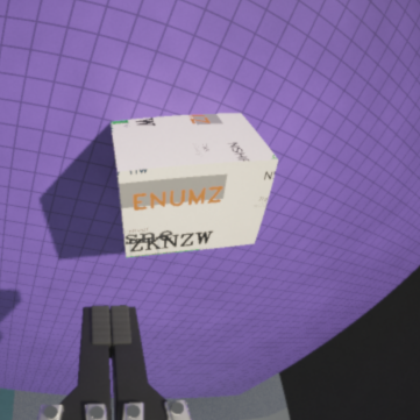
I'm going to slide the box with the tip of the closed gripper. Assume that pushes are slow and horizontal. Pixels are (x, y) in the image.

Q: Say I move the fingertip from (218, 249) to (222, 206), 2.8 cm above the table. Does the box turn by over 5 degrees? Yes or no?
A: Yes
